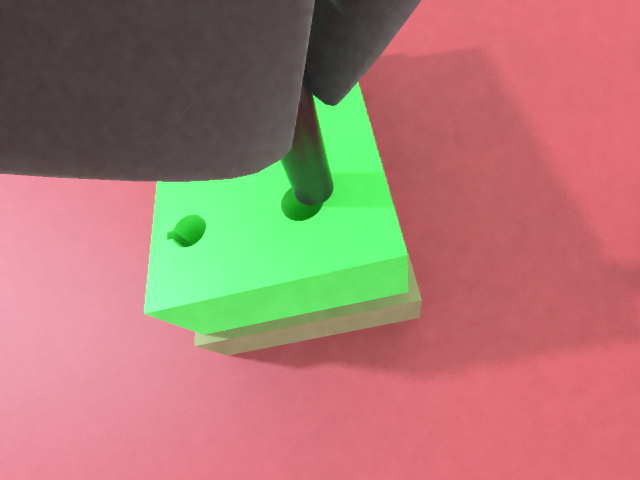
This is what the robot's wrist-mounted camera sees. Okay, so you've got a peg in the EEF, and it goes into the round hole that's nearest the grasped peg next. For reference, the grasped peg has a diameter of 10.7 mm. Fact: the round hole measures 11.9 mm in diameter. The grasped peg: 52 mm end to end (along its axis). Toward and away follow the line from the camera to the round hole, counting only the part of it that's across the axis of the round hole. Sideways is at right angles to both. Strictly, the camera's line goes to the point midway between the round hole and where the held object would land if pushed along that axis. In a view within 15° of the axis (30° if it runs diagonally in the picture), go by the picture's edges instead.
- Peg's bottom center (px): [313, 188]
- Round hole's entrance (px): [302, 201]
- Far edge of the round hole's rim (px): [294, 185]
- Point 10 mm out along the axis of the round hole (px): [290, 179]
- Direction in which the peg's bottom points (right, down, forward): [0.17, 0.44, 0.88]
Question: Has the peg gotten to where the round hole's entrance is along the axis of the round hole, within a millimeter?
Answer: Yes
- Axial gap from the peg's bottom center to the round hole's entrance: 1 mm
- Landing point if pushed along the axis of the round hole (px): [314, 189]
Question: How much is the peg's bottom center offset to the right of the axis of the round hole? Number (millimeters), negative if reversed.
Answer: 4
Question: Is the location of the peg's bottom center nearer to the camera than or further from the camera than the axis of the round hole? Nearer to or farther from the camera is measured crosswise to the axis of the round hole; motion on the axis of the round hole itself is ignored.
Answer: Further
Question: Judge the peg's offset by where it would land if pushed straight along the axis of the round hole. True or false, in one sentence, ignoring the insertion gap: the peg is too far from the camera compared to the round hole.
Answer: True, it is too far from the camera.
